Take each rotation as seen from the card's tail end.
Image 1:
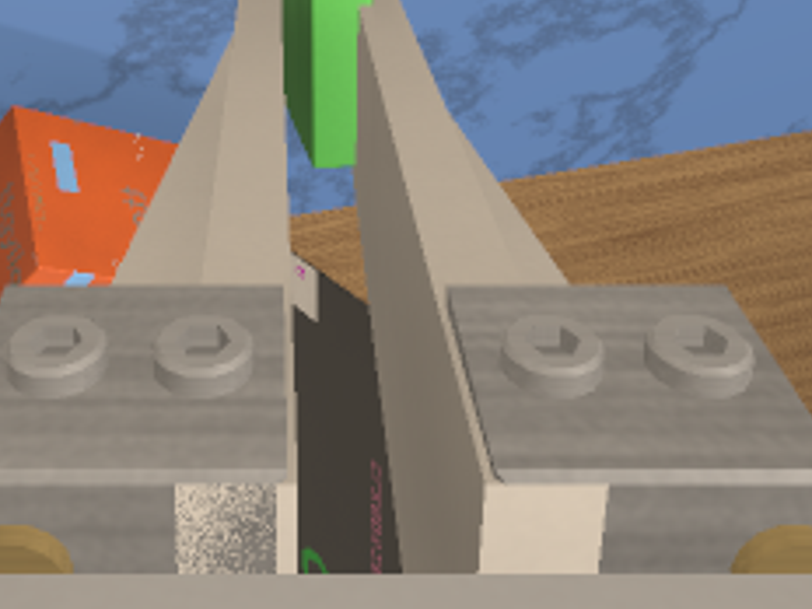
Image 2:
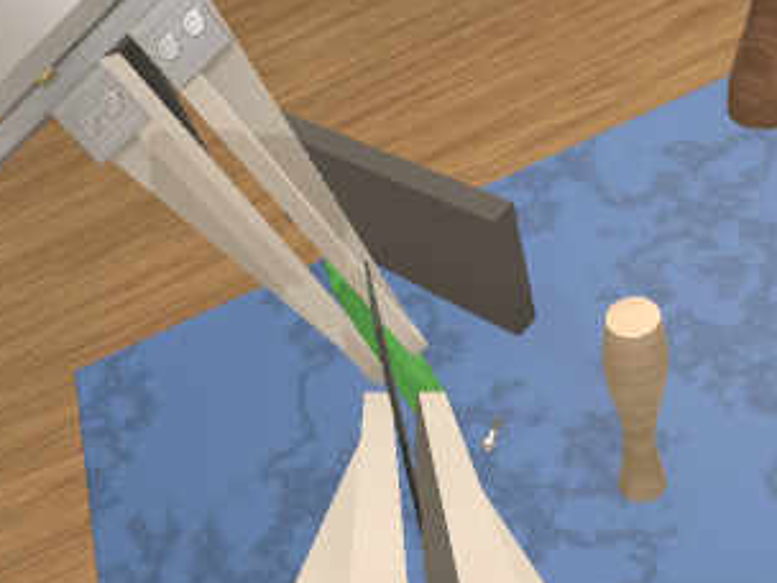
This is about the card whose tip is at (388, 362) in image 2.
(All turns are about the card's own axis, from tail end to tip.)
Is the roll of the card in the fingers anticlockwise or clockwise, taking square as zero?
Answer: anticlockwise
